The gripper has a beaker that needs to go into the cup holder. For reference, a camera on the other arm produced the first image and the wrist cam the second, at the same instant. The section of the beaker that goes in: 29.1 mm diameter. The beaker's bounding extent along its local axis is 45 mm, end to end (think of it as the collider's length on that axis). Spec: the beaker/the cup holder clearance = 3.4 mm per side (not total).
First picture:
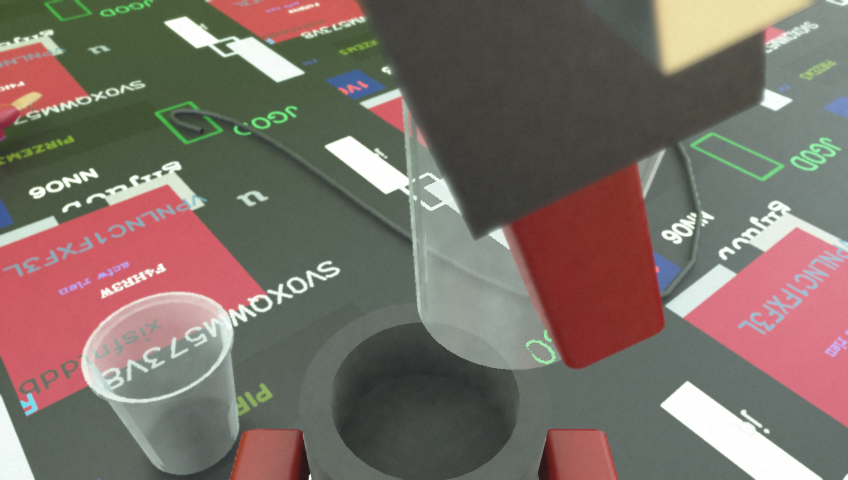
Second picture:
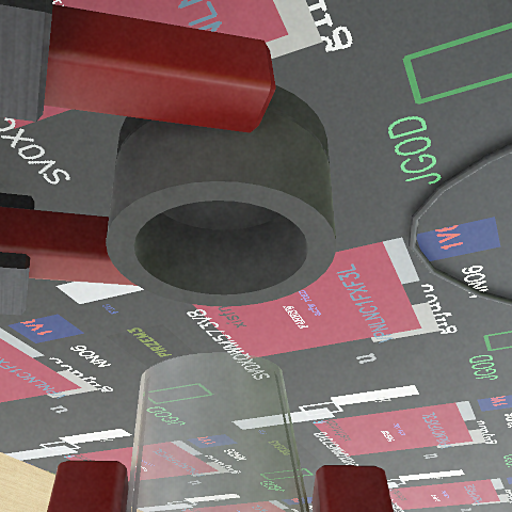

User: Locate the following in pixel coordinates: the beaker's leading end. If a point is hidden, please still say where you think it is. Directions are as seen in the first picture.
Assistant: (502, 304)
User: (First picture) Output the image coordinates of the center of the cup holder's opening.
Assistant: (425, 393)
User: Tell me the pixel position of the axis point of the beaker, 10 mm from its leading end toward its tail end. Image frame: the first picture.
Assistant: (510, 258)
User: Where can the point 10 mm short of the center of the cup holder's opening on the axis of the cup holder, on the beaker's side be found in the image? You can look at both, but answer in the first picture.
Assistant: (425, 360)
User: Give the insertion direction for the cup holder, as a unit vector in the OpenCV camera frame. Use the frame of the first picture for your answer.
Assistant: [-0.01, 0.75, 0.66]
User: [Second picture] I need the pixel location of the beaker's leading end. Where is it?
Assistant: (211, 378)
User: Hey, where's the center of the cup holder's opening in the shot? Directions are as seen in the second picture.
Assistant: (220, 252)
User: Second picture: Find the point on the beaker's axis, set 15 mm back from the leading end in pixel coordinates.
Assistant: (214, 452)
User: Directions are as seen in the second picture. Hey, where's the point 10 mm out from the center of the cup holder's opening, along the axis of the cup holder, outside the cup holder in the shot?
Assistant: (220, 294)
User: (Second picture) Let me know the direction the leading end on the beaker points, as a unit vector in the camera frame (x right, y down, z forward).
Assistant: [-0.04, -0.87, 0.49]
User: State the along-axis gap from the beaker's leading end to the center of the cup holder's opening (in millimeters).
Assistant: 22.6 mm
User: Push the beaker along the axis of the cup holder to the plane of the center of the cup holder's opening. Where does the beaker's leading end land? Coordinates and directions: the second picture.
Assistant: (214, 283)
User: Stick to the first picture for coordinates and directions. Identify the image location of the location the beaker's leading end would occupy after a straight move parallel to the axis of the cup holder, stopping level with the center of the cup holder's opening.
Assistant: (491, 385)
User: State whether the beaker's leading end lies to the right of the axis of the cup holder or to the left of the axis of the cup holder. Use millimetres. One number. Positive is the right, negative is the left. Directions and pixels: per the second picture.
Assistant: -1.3
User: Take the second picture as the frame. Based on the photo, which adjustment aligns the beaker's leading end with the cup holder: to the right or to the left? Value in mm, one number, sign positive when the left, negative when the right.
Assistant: -1.3
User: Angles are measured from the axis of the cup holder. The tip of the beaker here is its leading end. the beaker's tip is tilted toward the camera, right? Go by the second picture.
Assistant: yes
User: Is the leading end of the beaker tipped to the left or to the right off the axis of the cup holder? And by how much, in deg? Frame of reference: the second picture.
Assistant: Left, 4°
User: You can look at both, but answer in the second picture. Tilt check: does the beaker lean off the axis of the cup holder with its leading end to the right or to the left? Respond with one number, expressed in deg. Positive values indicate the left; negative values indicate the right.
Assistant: 4
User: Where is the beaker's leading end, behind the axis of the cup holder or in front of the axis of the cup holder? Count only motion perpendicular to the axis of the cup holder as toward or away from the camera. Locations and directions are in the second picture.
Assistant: Behind
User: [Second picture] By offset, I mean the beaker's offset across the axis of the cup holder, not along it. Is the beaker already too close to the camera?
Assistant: No
